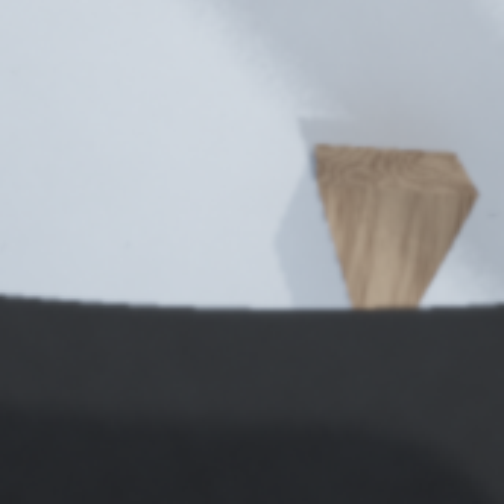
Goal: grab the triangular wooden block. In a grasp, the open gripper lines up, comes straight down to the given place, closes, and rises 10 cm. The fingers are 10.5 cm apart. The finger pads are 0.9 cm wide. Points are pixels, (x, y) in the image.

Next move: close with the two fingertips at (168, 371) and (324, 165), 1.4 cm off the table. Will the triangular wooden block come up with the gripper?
No.
